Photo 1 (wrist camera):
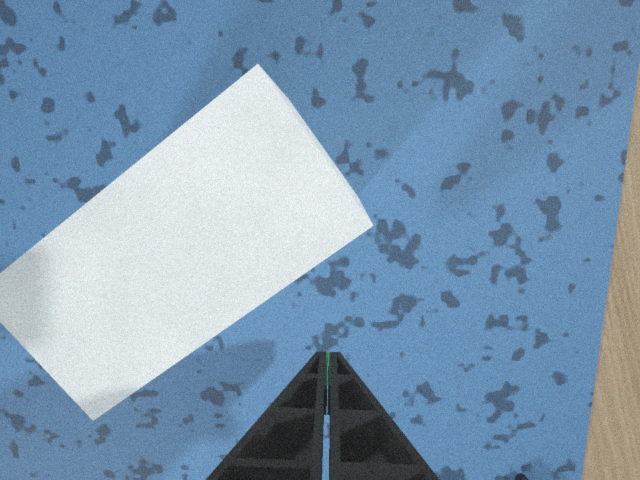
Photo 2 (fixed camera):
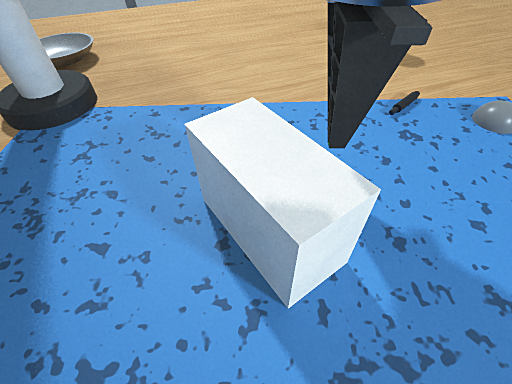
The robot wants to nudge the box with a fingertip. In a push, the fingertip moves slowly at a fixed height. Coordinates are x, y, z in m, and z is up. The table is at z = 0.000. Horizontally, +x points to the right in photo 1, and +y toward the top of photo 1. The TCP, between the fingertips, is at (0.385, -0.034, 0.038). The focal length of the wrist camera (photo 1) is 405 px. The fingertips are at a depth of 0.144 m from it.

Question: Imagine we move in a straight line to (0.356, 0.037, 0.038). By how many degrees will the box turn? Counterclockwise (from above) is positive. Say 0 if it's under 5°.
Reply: 45
